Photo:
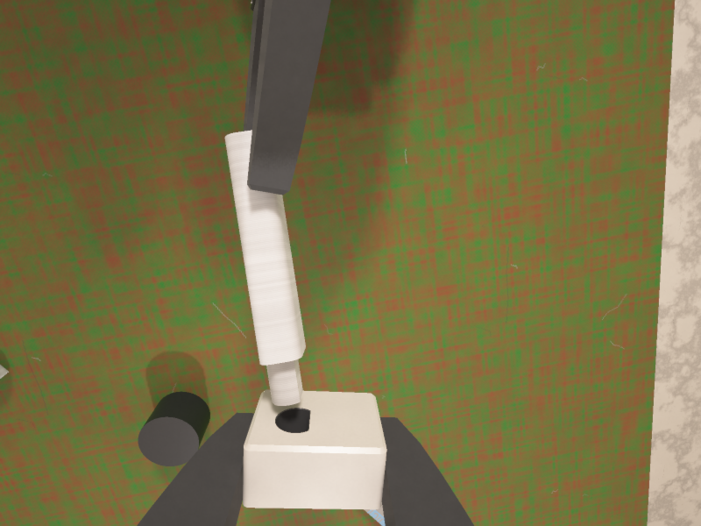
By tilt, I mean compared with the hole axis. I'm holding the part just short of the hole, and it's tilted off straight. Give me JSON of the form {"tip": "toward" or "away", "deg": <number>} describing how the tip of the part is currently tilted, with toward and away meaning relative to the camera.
{"tip": "toward", "deg": 12}

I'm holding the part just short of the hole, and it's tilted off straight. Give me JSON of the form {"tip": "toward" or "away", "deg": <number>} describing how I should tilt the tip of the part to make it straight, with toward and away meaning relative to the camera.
{"tip": "away", "deg": 12}

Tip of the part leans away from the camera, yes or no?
No

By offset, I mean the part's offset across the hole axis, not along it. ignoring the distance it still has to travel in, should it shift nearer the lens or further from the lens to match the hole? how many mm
nearer the lens, 2.8 mm

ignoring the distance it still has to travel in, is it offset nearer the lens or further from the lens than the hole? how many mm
further from the lens, 2.8 mm

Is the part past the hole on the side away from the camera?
Yes

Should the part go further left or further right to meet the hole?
right

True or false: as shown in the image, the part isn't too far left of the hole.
False

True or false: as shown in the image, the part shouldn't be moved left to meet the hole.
True

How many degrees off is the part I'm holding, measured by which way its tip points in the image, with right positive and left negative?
11°

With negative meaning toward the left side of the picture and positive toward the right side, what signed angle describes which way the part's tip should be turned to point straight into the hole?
-11°
